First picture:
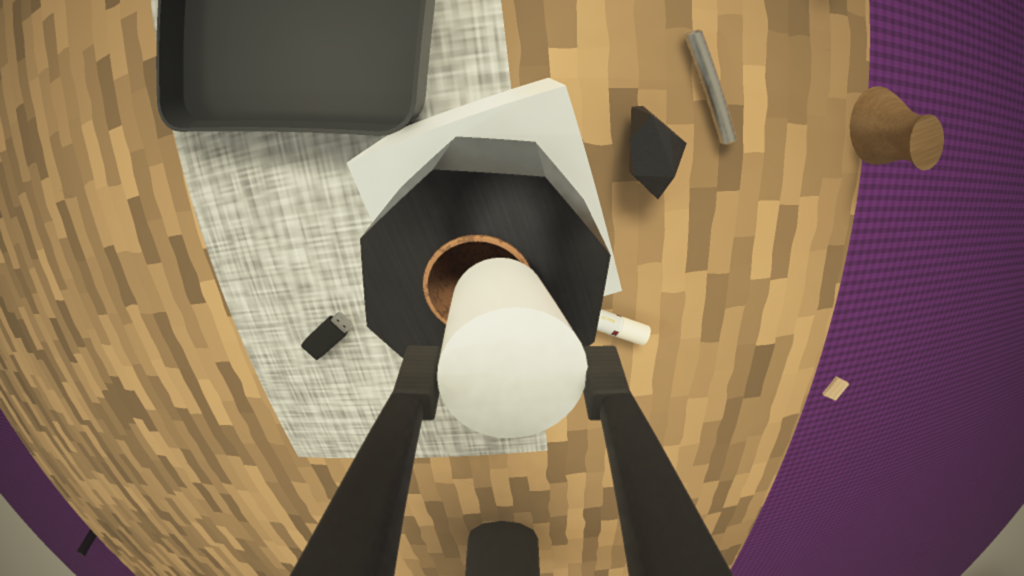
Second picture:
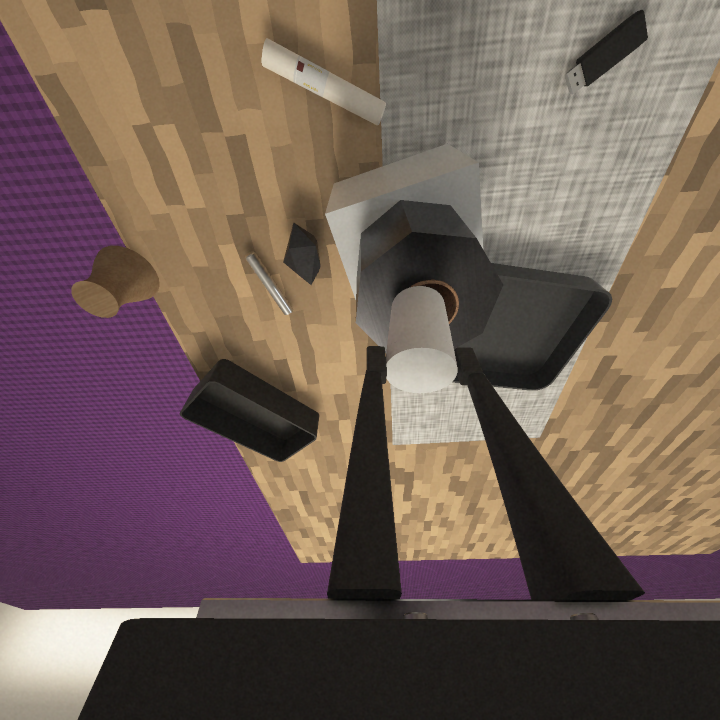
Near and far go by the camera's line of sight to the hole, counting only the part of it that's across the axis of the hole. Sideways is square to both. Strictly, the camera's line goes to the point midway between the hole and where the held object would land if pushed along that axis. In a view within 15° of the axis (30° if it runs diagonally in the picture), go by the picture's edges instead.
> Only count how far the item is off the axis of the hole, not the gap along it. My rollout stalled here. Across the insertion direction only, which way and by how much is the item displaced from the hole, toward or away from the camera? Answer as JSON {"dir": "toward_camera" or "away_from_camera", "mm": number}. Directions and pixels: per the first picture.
{"dir": "away_from_camera", "mm": 2.3}
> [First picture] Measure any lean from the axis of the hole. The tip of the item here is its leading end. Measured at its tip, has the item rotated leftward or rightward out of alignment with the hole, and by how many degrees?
Leftward, 4°
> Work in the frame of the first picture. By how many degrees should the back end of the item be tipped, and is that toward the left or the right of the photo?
4°, toward the left.
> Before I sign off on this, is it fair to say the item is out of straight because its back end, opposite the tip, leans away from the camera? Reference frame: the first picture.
No
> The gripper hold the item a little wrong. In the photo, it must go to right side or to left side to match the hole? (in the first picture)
Left side
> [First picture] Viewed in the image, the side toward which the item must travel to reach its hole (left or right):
Left
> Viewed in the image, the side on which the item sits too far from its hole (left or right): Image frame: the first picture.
Right
